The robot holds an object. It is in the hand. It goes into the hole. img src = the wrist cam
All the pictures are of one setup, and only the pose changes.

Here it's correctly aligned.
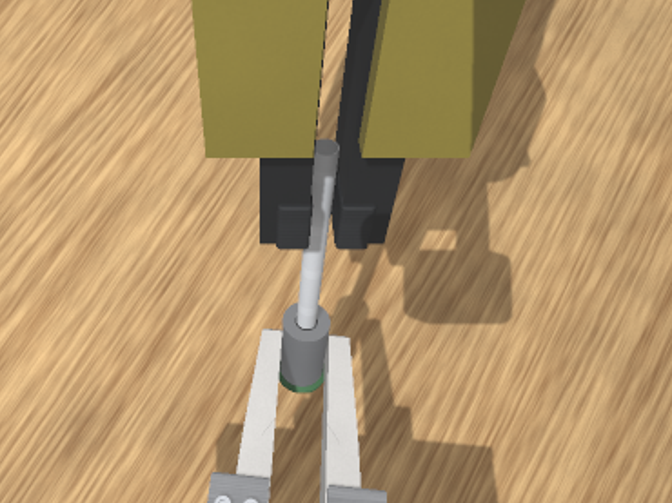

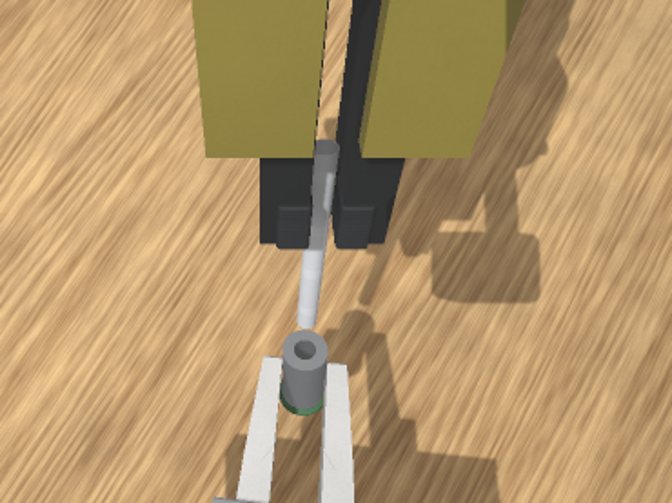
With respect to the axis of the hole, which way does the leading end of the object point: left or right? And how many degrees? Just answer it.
2° left
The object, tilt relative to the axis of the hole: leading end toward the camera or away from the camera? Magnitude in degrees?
1° toward
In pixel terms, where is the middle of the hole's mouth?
(305, 349)
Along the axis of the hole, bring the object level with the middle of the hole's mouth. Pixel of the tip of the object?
(305, 341)

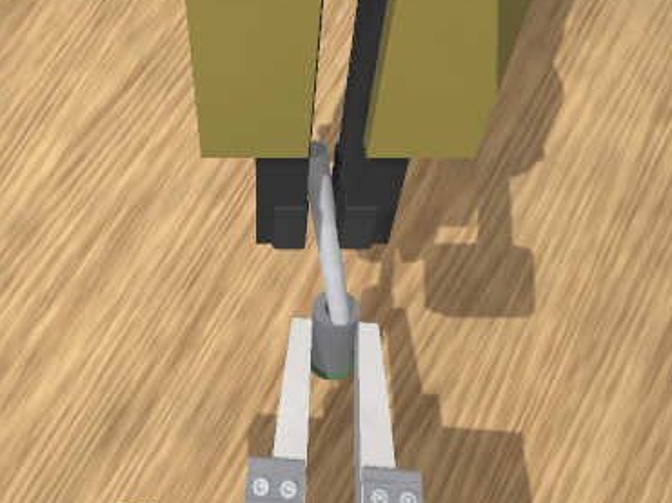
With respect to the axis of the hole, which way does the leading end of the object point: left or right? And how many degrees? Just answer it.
8° right
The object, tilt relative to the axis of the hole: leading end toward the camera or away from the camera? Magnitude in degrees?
2° away
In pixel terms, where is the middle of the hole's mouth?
(335, 308)
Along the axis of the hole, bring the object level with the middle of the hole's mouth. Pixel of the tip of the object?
(340, 319)
